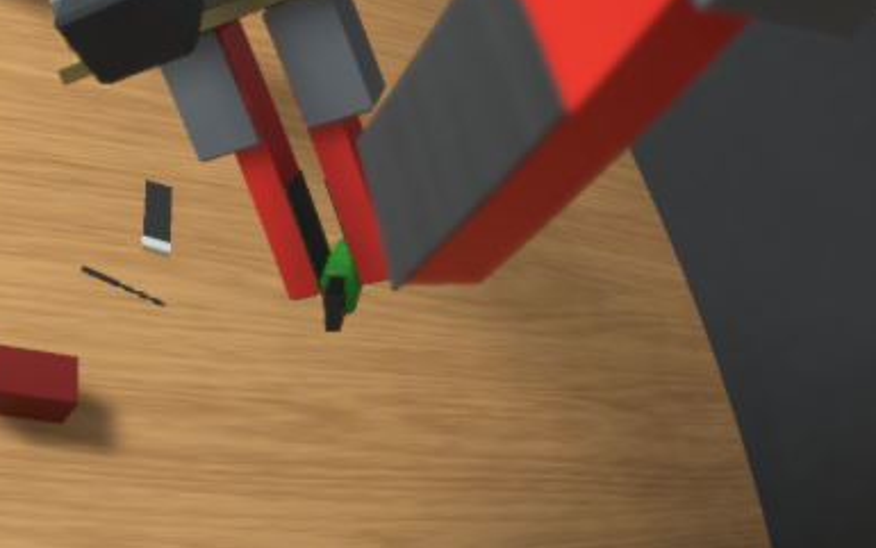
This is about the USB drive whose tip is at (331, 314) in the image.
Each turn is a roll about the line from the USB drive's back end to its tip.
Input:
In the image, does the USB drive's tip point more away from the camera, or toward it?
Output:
toward
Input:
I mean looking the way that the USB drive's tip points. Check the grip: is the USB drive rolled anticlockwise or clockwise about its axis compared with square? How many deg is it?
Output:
16° anticlockwise
